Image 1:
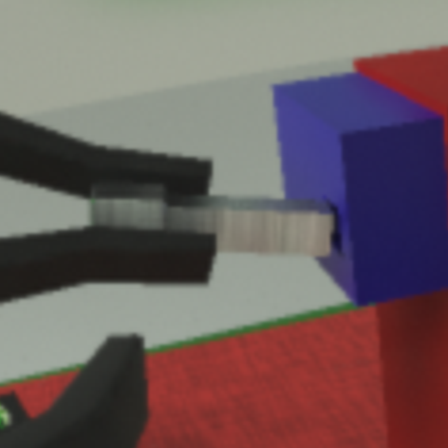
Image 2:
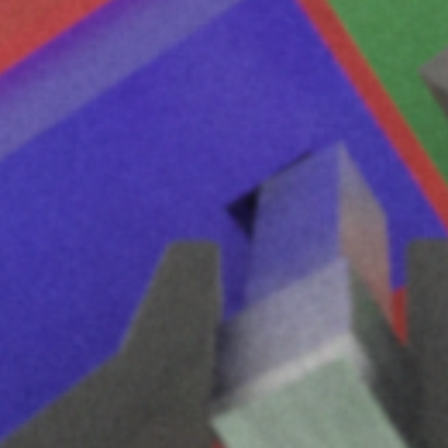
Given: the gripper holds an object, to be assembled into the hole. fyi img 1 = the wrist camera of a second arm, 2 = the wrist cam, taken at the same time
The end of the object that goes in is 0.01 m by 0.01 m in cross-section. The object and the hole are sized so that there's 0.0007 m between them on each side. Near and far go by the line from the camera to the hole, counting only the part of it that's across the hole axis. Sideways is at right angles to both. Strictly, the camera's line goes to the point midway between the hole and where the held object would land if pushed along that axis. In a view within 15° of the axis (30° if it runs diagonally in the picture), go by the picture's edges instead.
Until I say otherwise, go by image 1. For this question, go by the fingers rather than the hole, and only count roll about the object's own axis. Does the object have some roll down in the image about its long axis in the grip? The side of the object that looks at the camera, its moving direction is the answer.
No
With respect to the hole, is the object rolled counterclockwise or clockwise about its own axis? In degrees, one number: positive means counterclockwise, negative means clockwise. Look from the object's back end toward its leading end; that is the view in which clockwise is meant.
-1
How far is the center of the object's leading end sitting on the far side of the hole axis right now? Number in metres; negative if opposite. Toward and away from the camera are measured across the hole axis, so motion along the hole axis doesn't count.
-0.0043
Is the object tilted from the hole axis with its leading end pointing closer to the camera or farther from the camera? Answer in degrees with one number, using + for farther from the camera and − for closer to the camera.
-5
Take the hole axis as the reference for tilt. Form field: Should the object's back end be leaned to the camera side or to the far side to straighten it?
The back end should be leaned 5° to the camera side.
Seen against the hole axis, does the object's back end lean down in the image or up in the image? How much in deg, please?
13° up
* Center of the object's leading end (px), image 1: (328, 228)
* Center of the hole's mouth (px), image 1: (333, 226)
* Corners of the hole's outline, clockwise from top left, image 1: (323, 196), (337, 210), (342, 257), (328, 242)
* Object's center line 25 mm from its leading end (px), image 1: (219, 223)
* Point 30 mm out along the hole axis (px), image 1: (207, 250)
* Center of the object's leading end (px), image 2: (323, 199)
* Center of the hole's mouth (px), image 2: (294, 218)
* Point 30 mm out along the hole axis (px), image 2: (356, 355)
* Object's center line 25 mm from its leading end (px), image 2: (320, 293)
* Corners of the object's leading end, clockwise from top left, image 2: (261, 183), (340, 140), (385, 214), (307, 256)
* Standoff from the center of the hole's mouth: 0.0023 m
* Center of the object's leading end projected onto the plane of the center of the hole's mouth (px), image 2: (318, 190)
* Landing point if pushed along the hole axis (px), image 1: (337, 226)
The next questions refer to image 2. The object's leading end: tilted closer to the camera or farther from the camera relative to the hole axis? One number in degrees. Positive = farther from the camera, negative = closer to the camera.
9
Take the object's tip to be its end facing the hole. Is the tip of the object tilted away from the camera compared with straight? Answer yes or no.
yes
